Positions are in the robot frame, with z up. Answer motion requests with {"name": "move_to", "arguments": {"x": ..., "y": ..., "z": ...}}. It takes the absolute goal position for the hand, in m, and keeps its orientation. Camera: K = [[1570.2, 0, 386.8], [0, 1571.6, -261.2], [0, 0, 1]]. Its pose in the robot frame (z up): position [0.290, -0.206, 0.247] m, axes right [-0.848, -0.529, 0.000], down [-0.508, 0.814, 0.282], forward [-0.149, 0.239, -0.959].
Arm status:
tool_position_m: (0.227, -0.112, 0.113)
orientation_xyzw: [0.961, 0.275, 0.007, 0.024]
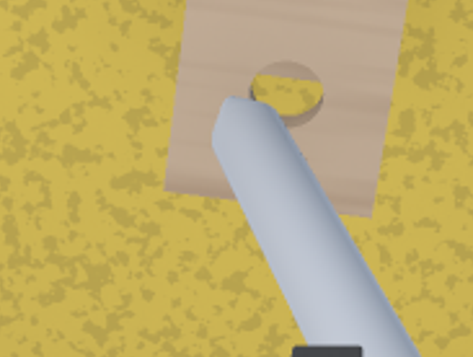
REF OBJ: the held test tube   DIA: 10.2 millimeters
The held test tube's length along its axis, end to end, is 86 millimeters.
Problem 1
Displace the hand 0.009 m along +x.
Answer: {"name": "move_to", "arguments": {"x": 0.236, "y": -0.112, "z": 0.113}}
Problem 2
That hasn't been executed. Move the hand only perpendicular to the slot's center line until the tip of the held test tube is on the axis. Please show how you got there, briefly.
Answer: Now at (0.227, -0.112, 0.113)
Move by (-0.007, -0.004, 0.000)
x: 0.227 - 0.007 = 0.220
y: -0.112 - 0.004 = -0.116
z: 0.113 + 0.000 = 0.113
Final answer: {"name": "move_to", "arguments": {"x": 0.220, "y": -0.116, "z": 0.113}}
